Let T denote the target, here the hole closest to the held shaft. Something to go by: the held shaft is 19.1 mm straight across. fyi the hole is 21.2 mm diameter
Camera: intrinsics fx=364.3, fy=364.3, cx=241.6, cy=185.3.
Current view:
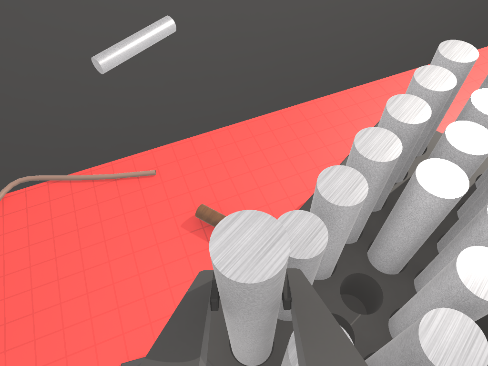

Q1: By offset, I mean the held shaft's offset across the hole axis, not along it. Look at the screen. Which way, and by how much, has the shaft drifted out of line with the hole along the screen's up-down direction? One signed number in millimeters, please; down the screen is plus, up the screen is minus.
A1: +1.0 mm
